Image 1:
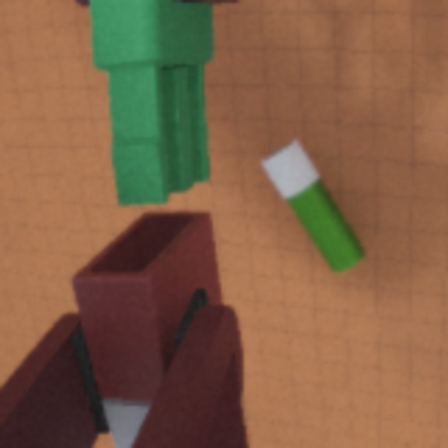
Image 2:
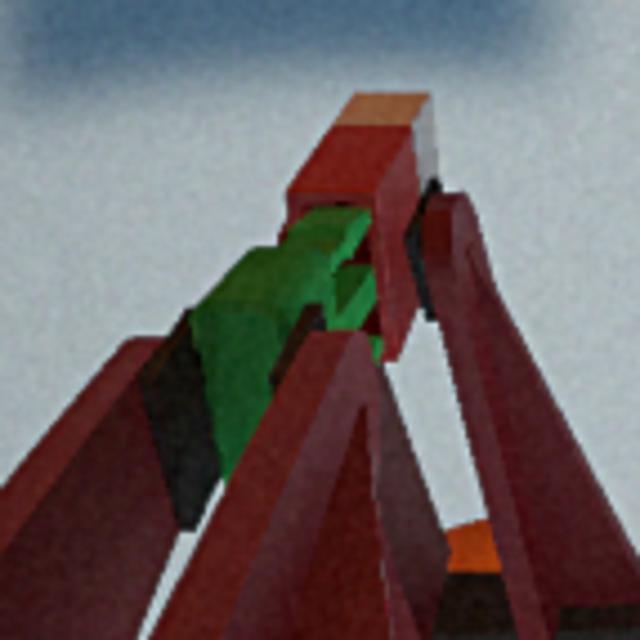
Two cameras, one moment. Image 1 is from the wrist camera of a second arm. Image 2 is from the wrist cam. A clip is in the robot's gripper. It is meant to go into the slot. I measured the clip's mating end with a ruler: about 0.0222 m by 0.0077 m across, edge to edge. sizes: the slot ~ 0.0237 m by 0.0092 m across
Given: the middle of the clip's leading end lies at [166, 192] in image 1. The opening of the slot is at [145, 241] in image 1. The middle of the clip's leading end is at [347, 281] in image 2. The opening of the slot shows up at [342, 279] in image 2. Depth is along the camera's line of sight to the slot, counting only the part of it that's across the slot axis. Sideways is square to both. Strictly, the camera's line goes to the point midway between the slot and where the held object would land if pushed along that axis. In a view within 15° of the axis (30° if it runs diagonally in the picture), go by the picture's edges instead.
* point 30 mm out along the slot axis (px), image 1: [118, 50]
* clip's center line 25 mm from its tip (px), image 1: [156, 32]
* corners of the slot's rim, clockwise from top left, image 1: [85, 273], [149, 215], [197, 214], [141, 273]
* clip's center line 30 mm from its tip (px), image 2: [270, 392]
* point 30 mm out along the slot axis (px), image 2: [275, 414]
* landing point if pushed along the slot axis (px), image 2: [361, 255]
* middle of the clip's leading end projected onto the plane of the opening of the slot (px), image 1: [172, 231]

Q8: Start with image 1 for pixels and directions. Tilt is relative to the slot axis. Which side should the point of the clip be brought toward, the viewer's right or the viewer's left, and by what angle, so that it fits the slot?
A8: The viewer's right, 3°

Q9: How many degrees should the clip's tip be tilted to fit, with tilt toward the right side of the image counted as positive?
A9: 3°

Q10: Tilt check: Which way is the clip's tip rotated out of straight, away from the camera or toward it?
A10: The tip is rotated 7° toward the camera.

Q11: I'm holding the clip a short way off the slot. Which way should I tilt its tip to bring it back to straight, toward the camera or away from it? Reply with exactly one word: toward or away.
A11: away

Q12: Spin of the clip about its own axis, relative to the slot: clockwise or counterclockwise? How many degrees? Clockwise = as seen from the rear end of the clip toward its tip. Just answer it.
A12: counterclockwise, 1 deg

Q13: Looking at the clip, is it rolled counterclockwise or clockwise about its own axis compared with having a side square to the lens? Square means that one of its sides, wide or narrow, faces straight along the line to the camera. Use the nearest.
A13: clockwise

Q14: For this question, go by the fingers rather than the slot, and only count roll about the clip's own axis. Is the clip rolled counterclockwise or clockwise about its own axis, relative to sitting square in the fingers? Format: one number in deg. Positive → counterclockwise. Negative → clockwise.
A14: 0

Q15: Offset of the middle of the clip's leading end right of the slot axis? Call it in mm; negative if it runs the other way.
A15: 4.6

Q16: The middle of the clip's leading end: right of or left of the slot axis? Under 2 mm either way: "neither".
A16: right

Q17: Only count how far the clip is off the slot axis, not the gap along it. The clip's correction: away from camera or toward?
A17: Toward the camera.

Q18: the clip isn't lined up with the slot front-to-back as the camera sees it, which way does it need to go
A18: forward, toward the camera
